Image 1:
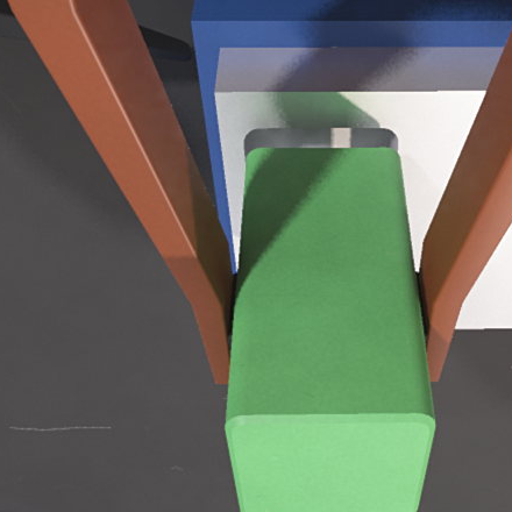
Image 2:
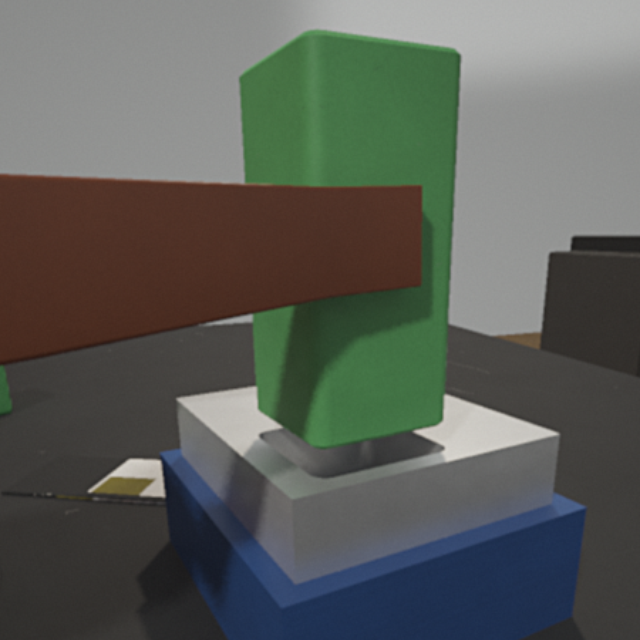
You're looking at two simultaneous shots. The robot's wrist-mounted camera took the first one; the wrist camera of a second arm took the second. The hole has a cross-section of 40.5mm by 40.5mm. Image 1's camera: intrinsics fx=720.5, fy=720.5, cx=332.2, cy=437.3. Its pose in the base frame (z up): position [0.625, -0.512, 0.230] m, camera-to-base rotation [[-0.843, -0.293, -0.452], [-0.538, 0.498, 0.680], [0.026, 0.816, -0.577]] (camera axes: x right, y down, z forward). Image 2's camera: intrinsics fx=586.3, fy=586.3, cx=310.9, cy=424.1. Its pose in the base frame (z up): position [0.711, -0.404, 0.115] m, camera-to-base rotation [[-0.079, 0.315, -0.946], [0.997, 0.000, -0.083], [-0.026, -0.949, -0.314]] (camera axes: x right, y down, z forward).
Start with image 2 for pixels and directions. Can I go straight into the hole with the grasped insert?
Yes. It's lined up and straight, so guide it straight in.
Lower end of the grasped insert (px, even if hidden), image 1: x=323, y=210
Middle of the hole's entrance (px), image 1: x=321, y=195
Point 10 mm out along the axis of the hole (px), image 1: x=322, y=218
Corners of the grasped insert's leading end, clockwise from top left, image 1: x=249, y=149, x=397, y=148, x=386, y=262, x=260, y=263
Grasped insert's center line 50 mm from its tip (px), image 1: x=326, y=346
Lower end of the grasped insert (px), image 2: x=346, y=417
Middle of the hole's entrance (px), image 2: x=347, y=440
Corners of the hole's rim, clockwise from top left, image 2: x=253, y=433, x=369, y=411, x=452, y=449, x=317, y=481
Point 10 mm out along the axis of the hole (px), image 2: x=347, y=406
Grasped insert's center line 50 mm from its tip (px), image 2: x=345, y=226
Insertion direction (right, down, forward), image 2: [0.03, 0.95, 0.31]
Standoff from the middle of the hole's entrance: 7 mm
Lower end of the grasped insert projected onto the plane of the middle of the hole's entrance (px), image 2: x=346, y=440
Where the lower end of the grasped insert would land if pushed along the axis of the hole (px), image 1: x=323, y=195
